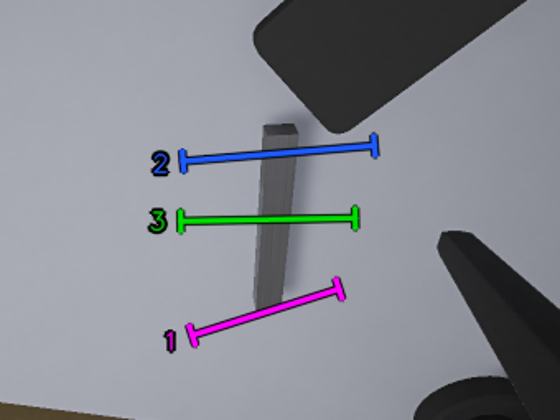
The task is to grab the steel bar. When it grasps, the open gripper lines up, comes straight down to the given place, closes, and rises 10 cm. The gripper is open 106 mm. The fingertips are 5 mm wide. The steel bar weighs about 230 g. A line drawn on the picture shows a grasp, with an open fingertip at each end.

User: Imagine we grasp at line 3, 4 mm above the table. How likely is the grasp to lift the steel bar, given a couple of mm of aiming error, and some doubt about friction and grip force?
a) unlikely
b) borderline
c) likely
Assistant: c
